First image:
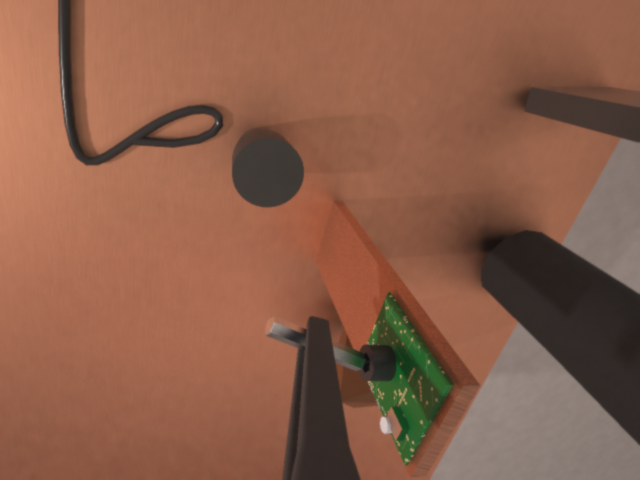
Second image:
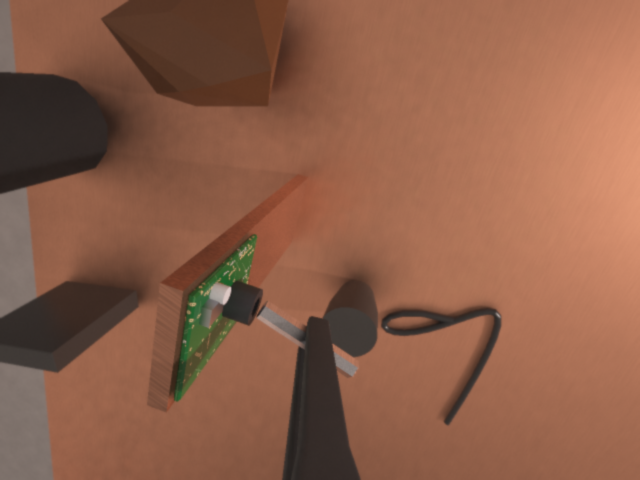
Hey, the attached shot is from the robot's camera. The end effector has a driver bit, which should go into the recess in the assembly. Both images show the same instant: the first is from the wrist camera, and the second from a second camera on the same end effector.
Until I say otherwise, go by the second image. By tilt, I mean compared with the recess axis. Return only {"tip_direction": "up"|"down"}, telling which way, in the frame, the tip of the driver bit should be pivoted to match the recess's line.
{"tip_direction": "down"}

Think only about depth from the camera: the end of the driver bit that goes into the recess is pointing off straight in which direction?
Toward the camera
